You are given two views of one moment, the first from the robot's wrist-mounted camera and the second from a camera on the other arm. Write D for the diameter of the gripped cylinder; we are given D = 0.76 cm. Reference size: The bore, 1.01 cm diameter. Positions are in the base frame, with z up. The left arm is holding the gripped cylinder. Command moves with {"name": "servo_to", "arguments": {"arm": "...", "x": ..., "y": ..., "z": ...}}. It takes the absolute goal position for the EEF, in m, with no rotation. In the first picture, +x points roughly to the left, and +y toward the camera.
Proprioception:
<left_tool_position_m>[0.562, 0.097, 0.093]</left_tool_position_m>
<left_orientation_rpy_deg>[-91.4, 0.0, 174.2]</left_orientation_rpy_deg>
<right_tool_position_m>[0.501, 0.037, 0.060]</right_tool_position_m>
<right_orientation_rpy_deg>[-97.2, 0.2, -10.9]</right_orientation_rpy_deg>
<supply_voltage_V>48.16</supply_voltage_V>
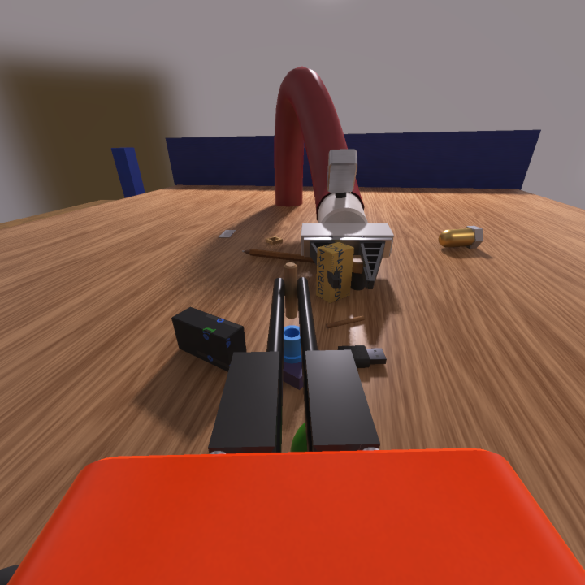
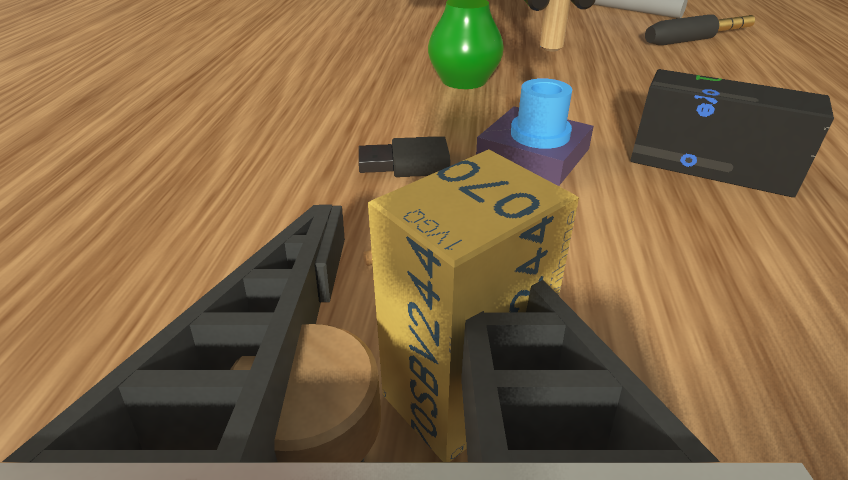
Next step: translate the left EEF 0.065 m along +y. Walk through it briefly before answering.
Now at [0.562, 0.097, 0.093]
Move by [0.000, 0.065, 0.000]
x: 0.562 + 0.000 = 0.562
y: 0.097 + 0.065 = 0.162
z: 0.093 + 0.000 = 0.093
Final answer: {"name": "servo_to", "arguments": {"arm": "left", "x": 0.562, "y": 0.162, "z": 0.093}}

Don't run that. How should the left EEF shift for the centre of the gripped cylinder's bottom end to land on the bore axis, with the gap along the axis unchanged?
{"name": "servo_to", "arguments": {"arm": "left", "x": 0.562, "y": 0.096, "z": 0.093}}
